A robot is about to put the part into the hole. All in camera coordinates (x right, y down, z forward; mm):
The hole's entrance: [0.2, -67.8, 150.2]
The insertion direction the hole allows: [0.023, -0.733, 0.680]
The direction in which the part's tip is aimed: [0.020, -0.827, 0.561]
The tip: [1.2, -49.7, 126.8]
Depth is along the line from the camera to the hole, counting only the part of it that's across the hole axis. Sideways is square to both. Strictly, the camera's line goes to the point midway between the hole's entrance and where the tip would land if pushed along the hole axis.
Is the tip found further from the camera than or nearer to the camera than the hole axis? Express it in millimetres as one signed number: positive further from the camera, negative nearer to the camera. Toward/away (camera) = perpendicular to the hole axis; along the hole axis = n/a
-4.9

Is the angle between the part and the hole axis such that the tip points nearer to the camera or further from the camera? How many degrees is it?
8.7° nearer

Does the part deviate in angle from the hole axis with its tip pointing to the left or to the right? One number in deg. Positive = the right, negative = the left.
-0.5

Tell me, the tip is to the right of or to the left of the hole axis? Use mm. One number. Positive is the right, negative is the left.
1.5
